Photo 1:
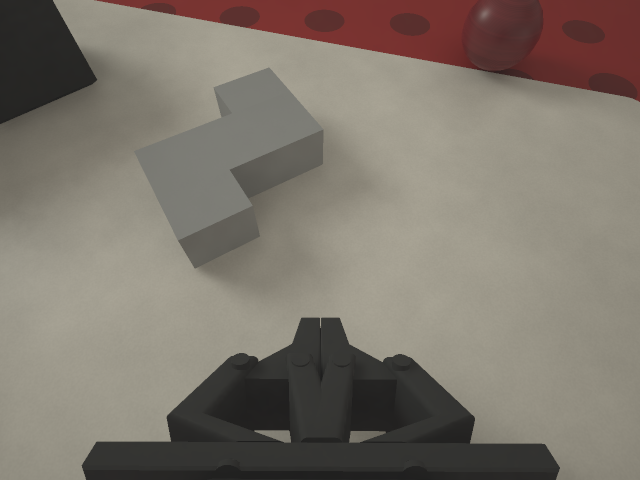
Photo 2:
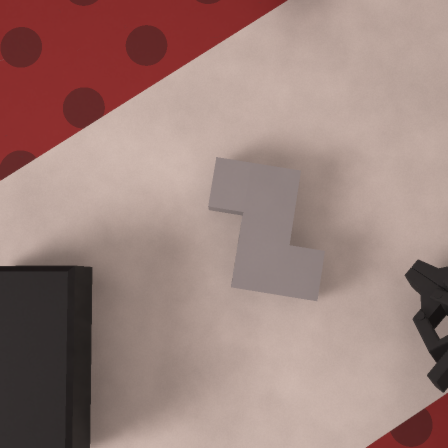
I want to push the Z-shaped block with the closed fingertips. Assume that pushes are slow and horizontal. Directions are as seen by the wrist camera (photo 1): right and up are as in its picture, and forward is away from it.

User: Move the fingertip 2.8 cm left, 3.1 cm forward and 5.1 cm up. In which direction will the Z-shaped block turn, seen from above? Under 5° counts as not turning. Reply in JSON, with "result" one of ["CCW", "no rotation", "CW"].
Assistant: {"result": "no rotation"}

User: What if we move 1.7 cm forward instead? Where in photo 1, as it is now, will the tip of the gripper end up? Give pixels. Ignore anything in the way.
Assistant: (320, 327)
